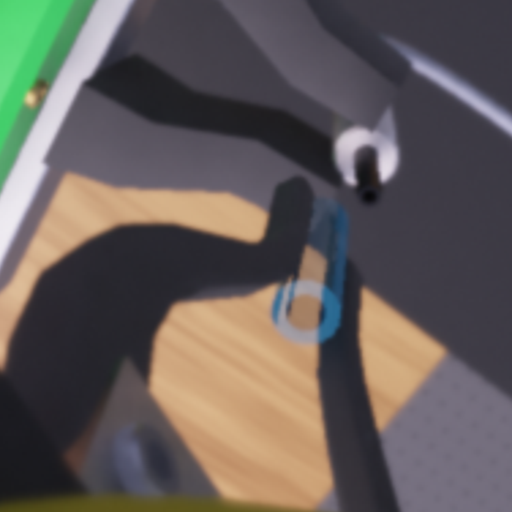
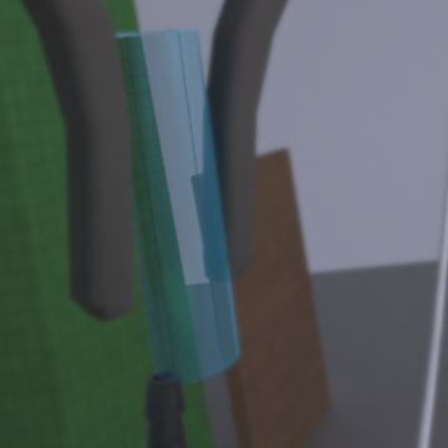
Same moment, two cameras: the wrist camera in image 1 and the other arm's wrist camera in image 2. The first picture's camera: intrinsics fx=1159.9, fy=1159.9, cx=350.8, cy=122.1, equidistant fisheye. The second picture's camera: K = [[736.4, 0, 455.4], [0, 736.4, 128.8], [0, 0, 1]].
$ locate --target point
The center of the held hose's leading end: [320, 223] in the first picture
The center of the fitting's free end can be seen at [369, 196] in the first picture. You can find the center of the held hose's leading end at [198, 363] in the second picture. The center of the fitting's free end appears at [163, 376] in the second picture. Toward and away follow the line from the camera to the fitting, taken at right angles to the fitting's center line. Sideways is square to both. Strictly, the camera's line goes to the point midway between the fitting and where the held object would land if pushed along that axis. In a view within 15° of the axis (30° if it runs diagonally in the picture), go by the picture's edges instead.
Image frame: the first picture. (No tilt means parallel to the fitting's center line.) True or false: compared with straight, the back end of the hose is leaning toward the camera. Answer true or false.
true

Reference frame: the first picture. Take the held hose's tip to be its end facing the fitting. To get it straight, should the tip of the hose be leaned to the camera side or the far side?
Lean it 5° to the camera side.

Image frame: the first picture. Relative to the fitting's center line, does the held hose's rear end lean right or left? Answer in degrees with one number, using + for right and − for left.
-2

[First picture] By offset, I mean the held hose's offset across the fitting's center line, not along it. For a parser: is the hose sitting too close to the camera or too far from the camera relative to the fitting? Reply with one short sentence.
It is too far from the camera.

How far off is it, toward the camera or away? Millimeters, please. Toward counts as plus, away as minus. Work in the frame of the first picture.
-2.5 mm
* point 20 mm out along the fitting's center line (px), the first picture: [374, 251]
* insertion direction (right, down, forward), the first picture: [-0.02, -0.31, 0.95]
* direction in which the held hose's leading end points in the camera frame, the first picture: [0.03, -0.23, 0.97]
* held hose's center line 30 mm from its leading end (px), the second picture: [159, 83]
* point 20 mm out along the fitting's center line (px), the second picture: [155, 204]
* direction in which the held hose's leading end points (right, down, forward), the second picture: [0.06, 0.98, 0.20]
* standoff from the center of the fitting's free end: 3.9 mm
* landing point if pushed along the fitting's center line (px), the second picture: [199, 398]
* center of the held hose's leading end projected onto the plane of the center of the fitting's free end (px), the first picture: [320, 213]
